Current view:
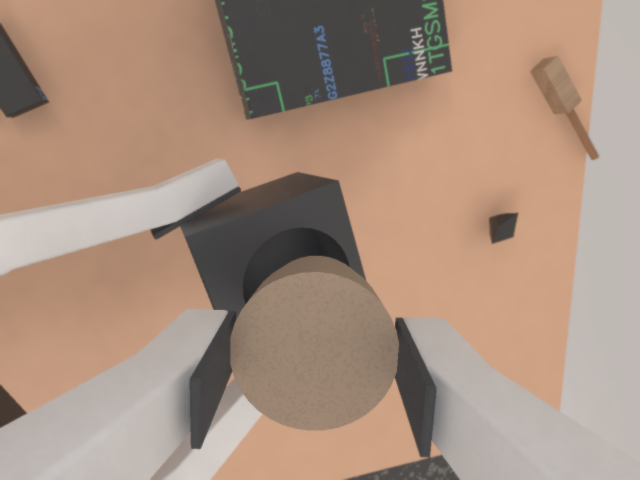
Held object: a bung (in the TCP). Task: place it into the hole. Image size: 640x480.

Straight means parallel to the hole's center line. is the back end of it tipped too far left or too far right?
left
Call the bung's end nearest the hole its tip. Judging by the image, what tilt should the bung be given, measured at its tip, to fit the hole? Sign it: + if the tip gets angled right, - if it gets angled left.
-21°
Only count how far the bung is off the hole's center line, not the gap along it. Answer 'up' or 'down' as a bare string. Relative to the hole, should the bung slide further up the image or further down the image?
up
